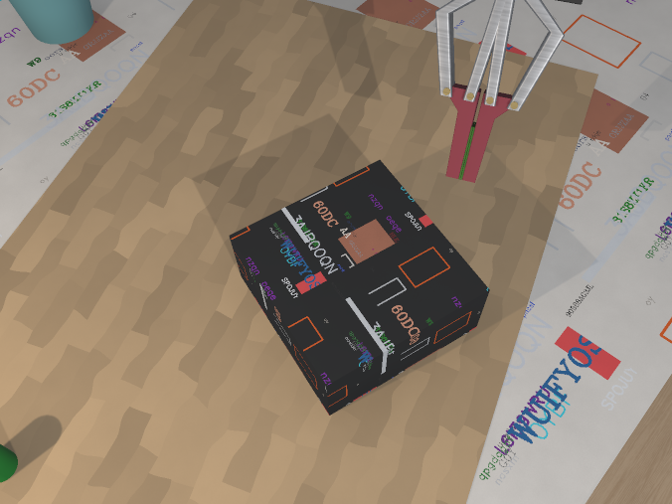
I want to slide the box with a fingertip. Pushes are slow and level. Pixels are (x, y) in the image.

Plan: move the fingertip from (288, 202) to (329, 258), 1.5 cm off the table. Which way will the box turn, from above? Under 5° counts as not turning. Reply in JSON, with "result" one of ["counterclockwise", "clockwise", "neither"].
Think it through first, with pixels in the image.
In the image, it goes mostly down.
The center of mass is at (355, 282). Projected to the push's height, it's at (355, 291).
The push's line passes through the center of mass.
Pushing down, through the center of mass, slides it with almost no turn.
Answer: {"result": "neither"}
